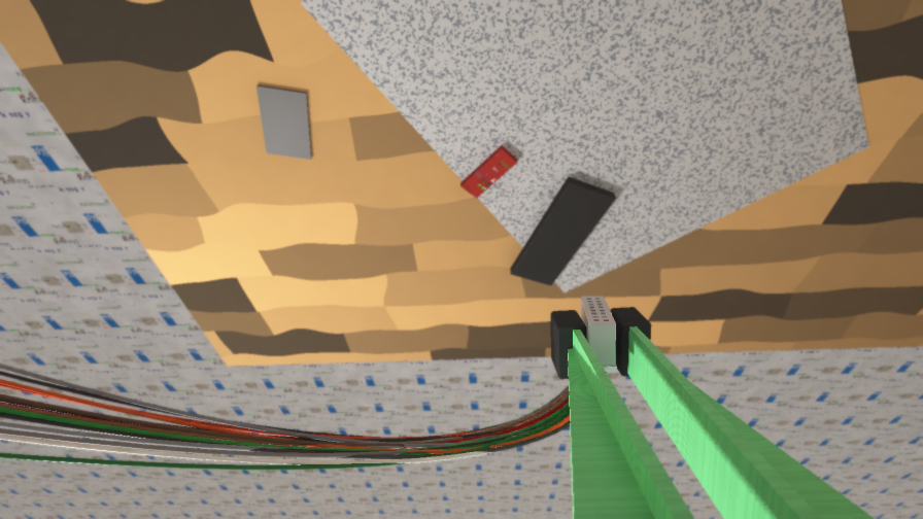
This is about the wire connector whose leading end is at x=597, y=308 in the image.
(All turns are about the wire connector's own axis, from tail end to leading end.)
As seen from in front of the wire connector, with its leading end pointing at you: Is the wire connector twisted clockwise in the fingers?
yes

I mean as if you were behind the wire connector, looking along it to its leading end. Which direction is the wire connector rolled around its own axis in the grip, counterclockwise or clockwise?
counterclockwise

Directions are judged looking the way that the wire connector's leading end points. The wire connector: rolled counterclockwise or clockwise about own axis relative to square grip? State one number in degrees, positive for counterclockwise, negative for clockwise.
8
